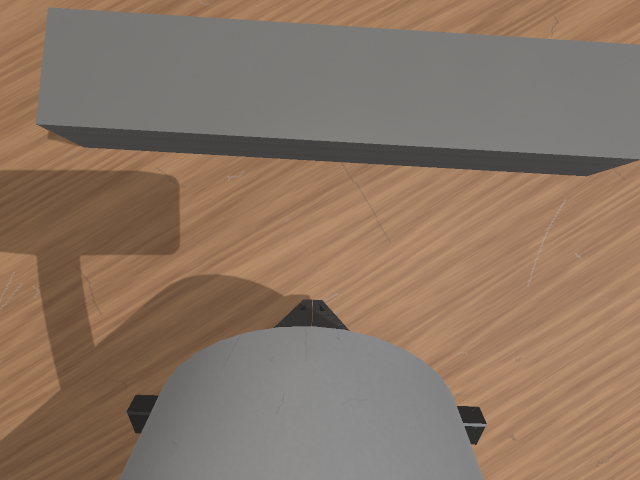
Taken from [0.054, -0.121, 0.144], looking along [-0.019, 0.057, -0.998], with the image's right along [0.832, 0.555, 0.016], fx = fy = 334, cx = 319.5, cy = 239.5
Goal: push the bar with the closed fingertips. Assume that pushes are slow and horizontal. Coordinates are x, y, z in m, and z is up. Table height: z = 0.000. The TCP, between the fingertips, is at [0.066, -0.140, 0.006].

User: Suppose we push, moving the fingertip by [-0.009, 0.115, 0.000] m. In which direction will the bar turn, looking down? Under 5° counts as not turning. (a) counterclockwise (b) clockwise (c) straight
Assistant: a

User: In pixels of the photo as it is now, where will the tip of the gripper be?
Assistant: [444, 73]

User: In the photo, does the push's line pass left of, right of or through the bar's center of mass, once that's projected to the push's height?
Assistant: Right of it

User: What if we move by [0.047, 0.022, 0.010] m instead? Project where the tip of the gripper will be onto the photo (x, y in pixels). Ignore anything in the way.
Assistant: [446, 336]

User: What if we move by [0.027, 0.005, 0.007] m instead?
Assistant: [377, 344]

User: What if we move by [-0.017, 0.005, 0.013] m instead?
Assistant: [280, 279]

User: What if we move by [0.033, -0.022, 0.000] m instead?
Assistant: [350, 403]
